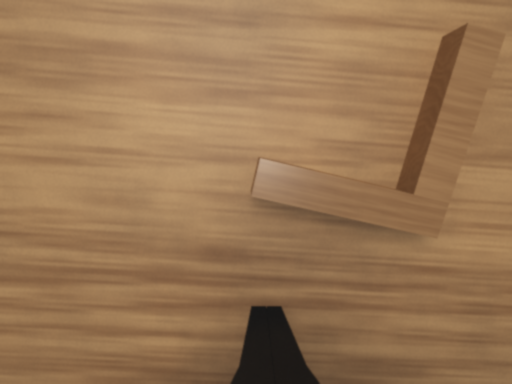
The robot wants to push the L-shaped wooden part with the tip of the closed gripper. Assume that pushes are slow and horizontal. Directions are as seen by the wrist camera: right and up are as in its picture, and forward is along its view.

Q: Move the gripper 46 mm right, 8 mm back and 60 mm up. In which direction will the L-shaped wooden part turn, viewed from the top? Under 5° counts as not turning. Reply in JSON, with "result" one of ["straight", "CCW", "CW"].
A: {"result": "straight"}

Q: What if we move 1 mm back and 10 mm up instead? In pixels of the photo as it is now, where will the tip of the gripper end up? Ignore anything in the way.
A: (265, 290)

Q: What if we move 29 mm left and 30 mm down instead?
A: (200, 380)
